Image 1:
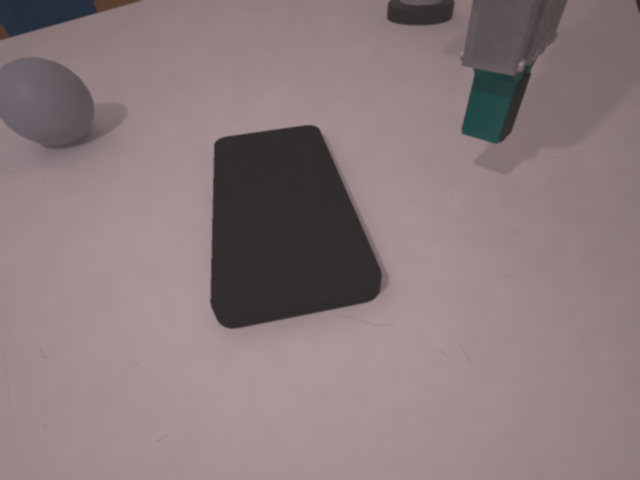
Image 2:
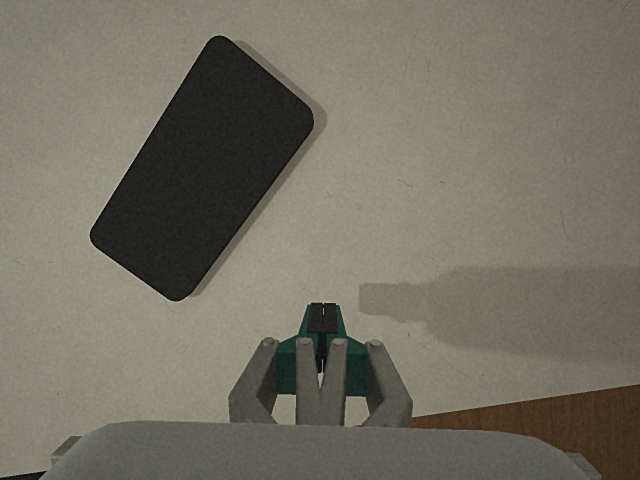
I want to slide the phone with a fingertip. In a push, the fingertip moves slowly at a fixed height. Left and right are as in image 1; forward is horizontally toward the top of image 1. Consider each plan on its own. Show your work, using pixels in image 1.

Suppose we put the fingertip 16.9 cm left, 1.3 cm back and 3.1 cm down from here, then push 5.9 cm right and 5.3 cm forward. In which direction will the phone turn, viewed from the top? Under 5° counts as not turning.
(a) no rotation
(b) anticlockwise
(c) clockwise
Center of mass: (280, 199)
Path: (187, 205) to (291, 154)
Looking along the push, its line passes 3.5 cm left of the center of mass.
Pushing on the left turns it clockwise.
Answer: c

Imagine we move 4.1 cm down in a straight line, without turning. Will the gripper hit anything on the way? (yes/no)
Path of the gripper's tip: (485, 131) to (467, 193)
Height above the table: 3.6 cm to -0.5 cm
After 3.7 cm, a finger hits the table at (448, 186).
Answer: yes

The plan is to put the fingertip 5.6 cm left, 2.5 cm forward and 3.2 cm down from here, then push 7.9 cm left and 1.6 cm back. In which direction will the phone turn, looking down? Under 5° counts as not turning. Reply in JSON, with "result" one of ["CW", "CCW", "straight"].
Center of mass: (280, 199)
Path: (374, 162) to (251, 182)
Looking along the push, its line passes 2.3 cm right of the center of mass.
Pushing on the right turns it counterclockwise.
Answer: {"result": "CCW"}
